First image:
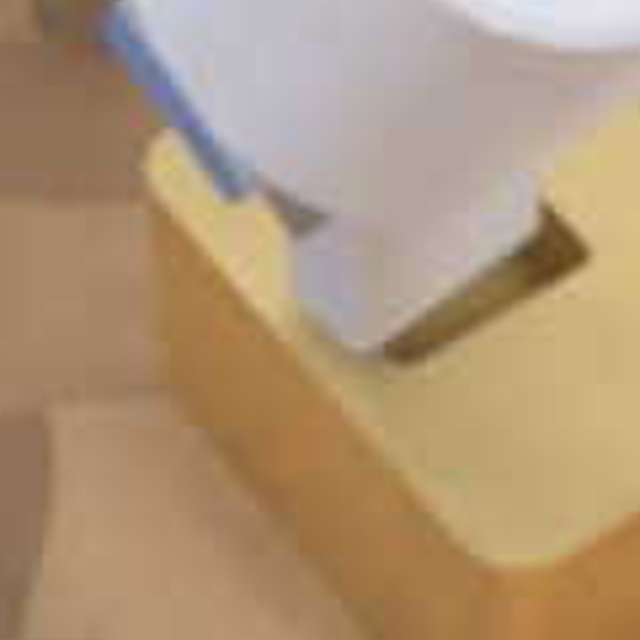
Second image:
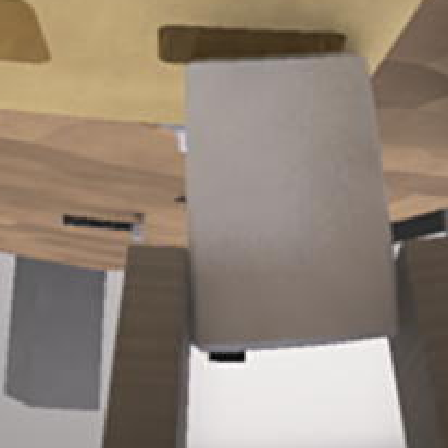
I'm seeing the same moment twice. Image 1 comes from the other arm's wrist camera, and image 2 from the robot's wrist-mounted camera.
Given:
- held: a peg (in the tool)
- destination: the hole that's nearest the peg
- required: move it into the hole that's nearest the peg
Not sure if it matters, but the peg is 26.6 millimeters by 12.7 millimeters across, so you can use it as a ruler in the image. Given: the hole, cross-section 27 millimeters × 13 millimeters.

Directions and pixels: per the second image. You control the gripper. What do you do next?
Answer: Swing the peg's tail end 3° to the left, pivoting on its tip. Turn it 5° clockwise, as seen from its tail end. Move the peg 4 mm to the left and 4 mm toward the viewer. Then push it straight in.
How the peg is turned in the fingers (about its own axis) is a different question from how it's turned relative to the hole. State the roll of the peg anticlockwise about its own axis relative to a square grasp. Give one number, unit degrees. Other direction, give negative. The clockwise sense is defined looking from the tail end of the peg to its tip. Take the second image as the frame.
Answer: 0
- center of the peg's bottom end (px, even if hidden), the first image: (415,262)
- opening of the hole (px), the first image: (465,274)
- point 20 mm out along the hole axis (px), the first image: (477,154)
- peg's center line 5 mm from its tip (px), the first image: (414,233)
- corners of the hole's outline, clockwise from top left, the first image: (328,292), (526,181), (600,257), (401,373)
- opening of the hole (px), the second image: (249,49)
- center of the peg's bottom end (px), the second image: (274,69)
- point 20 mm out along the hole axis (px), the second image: (251,181)
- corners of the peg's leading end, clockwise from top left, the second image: (192,58), (358,50), (347,76), (195,84)
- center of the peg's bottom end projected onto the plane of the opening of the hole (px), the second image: (274,60)
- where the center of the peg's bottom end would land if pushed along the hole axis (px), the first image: (414,270)
